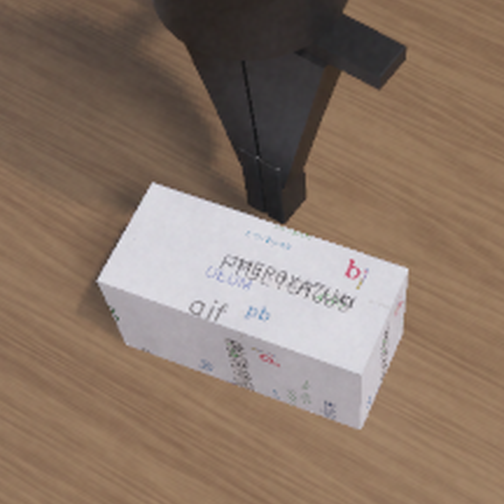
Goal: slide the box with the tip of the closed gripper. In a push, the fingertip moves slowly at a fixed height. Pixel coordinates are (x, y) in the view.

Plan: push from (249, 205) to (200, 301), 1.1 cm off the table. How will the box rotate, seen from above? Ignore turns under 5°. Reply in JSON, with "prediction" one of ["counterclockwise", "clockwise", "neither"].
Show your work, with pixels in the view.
In the view, it goes mostly down.
The center of mass is at (258, 309). Projected to the push's height, it's at (261, 325).
The push's line passes left of the center of mass.
Pushing down, left of the center of mass, turns it counterclockwise.
Answer: {"prediction": "counterclockwise"}
